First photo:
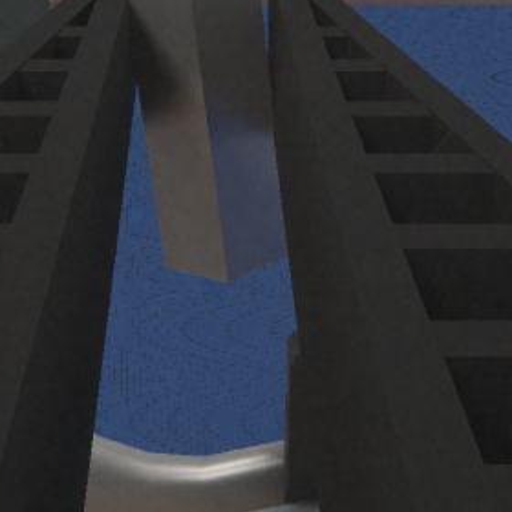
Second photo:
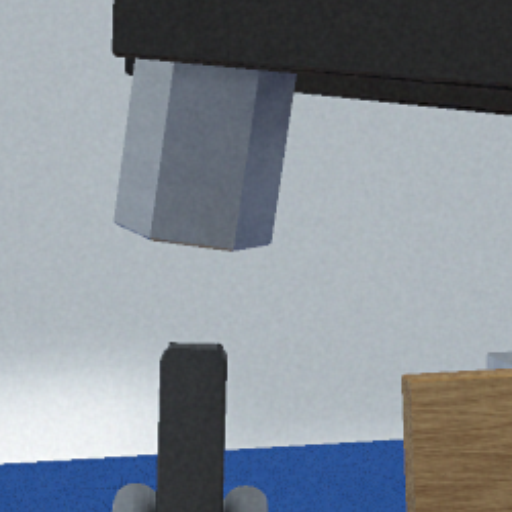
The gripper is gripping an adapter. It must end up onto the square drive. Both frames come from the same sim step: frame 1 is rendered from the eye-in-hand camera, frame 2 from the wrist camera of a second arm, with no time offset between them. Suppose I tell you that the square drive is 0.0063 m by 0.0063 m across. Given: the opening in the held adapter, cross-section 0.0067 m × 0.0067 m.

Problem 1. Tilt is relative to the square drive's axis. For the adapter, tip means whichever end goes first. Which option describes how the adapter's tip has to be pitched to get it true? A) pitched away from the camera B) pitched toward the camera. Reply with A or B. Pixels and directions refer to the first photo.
B
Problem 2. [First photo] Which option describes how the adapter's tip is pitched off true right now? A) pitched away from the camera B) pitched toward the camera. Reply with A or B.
A
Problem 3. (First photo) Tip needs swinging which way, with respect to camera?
Toward the camera.
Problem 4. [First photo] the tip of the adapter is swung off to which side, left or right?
right
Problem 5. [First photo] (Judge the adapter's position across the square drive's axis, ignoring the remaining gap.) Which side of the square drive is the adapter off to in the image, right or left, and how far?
Left, 9.6 mm
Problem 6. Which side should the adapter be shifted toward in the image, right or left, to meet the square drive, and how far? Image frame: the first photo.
Right, 9.6 mm
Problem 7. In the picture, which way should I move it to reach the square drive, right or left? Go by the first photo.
right
